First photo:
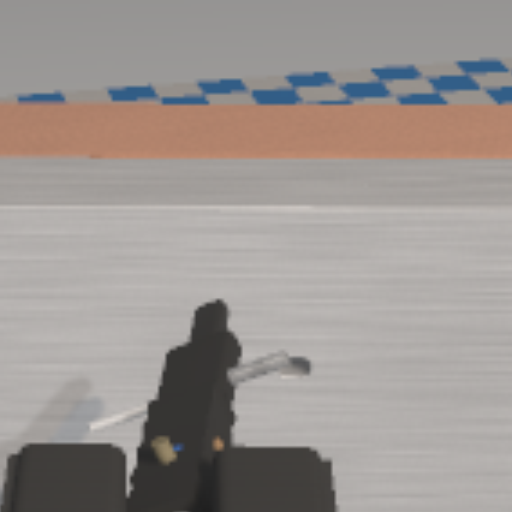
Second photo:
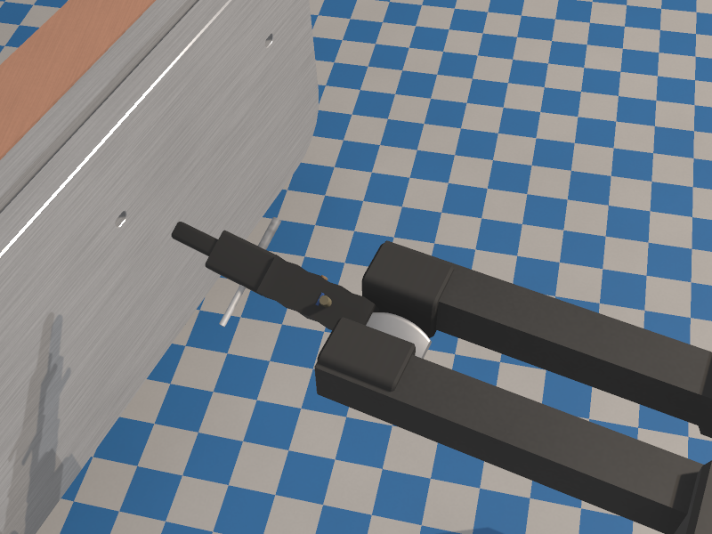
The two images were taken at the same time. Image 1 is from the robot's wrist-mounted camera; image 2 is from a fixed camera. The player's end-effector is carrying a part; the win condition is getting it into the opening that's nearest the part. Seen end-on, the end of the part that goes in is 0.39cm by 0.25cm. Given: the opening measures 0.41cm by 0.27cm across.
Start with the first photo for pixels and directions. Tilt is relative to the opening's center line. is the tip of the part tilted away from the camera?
no
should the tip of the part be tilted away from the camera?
yes
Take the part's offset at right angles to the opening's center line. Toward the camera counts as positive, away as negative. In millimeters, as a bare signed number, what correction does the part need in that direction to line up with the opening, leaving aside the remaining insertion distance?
-22
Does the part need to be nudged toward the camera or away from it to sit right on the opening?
Away from it
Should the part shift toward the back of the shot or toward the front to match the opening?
Toward the back
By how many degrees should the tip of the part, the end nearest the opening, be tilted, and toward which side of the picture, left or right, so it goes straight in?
4.0° to the left
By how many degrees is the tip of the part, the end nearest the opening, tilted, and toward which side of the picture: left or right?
4.0° to the right
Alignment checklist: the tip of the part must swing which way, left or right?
left
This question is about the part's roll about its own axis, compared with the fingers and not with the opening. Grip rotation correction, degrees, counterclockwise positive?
-25.9°
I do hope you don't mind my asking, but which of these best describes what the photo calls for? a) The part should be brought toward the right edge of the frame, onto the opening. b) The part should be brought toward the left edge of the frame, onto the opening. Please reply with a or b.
a
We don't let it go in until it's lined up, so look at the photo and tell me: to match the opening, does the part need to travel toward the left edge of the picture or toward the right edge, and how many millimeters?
Toward the right edge, 10 mm
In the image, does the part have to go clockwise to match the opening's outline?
Yes.
